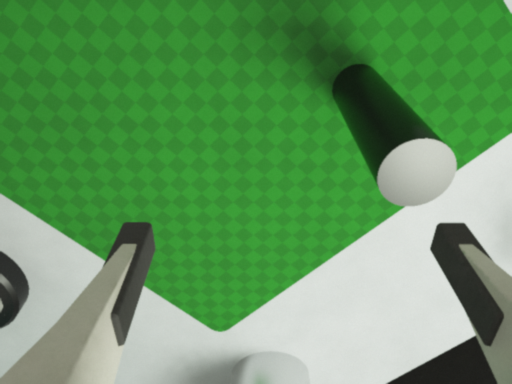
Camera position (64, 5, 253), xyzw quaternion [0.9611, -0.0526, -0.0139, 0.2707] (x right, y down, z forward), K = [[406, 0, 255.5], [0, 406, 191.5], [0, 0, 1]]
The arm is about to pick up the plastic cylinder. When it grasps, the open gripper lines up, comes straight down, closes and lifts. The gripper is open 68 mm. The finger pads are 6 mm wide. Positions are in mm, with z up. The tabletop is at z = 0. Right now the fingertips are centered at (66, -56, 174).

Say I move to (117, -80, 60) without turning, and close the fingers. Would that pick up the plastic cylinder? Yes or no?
Yes

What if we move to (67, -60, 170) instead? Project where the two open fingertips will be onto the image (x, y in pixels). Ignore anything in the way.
(165, 239) and (430, 239)

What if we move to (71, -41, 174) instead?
(158, 180) and (460, 181)

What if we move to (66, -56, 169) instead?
(158, 223) and (424, 223)

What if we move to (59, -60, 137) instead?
(160, 176) and (367, 176)
